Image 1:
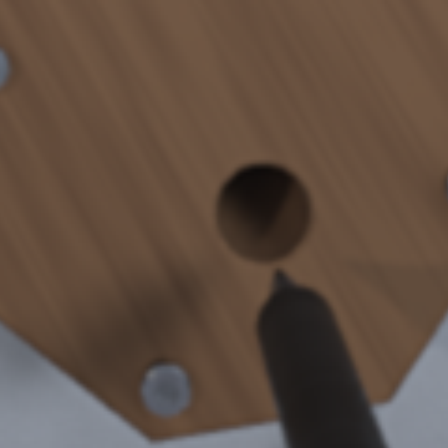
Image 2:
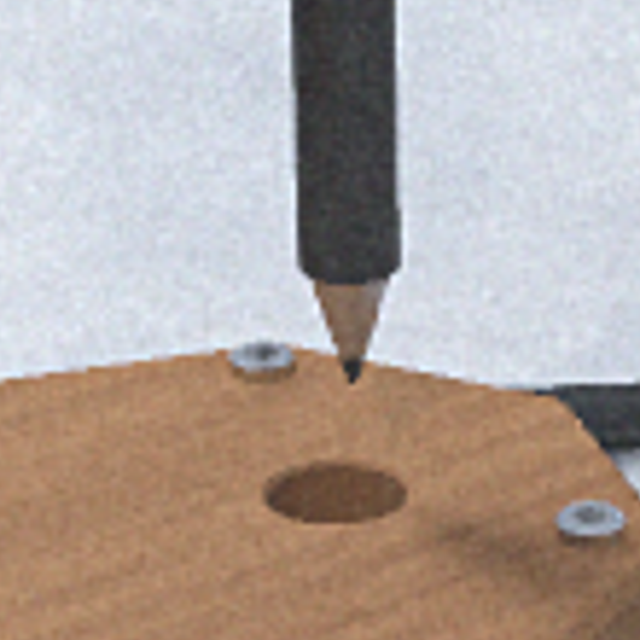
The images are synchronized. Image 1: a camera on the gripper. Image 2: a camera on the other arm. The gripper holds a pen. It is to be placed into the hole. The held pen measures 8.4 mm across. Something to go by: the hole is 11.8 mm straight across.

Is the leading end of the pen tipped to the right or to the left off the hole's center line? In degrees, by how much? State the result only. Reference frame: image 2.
0 degrees

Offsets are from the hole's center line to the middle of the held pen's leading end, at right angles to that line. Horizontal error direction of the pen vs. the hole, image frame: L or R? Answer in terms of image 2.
R

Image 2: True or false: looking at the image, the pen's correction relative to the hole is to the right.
False

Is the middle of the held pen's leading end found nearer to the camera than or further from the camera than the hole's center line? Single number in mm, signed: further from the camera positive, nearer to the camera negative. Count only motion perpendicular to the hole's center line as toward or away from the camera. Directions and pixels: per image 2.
0.2

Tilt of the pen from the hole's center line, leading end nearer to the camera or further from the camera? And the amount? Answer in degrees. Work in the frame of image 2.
0 degrees
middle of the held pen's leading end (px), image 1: x=278, y=272
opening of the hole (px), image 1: x=263, y=215
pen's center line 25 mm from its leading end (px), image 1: x=329, y=427
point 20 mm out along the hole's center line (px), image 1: x=295, y=309
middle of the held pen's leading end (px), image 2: x=352, y=380
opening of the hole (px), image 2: x=337, y=490
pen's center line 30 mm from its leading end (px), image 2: x=343, y=42
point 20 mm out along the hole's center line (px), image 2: x=331, y=273
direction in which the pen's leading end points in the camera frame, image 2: [-0.04, 0.92, 0.40]
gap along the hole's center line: 10.1 mm
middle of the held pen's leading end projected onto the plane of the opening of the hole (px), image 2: x=355, y=489
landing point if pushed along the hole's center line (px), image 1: x=263, y=228
